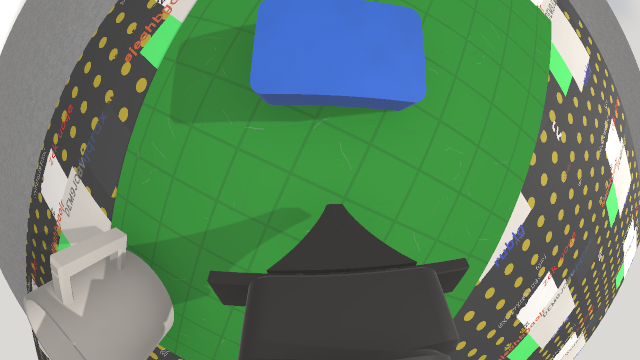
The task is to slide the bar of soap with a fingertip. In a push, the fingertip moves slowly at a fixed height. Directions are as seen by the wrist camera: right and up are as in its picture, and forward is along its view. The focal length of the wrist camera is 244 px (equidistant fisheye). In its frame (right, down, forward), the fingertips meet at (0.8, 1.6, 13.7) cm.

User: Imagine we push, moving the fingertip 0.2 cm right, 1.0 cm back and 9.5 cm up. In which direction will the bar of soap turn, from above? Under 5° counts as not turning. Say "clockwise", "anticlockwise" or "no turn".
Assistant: no turn

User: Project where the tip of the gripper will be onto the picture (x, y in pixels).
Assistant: (337, 44)

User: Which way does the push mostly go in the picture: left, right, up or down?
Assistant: up

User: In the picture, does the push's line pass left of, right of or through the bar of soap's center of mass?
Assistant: Through it
